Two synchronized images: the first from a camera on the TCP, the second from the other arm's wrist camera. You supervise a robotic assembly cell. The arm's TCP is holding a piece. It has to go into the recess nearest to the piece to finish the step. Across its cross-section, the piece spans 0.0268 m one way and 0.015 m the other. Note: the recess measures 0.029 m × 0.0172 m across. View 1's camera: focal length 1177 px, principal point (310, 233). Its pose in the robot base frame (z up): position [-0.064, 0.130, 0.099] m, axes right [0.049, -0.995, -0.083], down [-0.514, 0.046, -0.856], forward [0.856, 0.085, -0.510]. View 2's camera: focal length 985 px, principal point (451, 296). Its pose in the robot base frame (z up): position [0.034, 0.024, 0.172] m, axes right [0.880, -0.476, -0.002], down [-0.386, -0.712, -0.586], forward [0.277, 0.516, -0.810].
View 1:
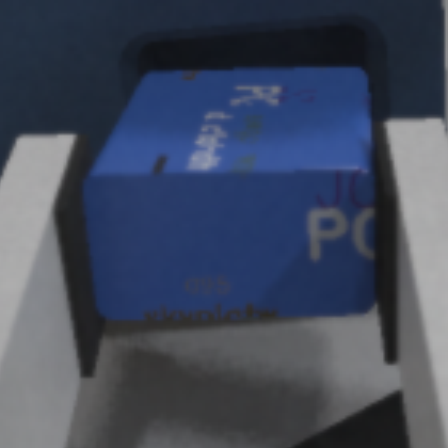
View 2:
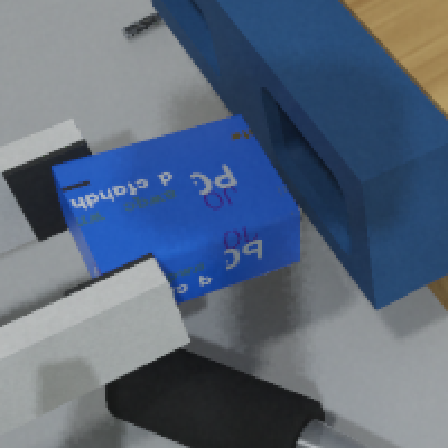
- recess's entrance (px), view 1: (257, 103)
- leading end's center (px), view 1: (256, 129)
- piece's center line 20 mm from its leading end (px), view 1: (243, 191)
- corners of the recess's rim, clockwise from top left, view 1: (131, 49), (369, 28), (377, 154), (153, 174)
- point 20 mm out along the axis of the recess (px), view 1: (255, 178)
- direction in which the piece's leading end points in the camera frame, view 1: [0.03, -0.40, 0.92]
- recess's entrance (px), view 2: (306, 171)
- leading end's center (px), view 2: (269, 187)
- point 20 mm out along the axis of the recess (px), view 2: (207, 216)
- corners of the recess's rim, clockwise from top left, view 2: (263, 91), (339, 189), (348, 251), (277, 156)
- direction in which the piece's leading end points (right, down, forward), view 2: [0.86, -0.33, 0.40]
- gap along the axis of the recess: 7.6 mm
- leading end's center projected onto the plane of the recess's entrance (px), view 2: (306, 171)
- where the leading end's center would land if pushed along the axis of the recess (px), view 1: (257, 103)
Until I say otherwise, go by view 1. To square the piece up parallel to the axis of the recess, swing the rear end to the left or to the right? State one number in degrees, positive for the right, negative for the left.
3.4
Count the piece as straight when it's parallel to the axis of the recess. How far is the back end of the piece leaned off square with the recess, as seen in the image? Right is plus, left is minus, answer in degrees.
-3.4°
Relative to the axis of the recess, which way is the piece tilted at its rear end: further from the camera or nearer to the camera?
nearer
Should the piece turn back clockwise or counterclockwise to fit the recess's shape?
counterclockwise
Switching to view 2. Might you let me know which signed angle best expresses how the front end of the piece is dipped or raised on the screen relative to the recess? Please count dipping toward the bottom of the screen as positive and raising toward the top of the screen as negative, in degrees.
+6.8°
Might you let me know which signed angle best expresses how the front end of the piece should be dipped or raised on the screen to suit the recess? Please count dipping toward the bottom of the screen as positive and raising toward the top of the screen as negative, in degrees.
-6.8°
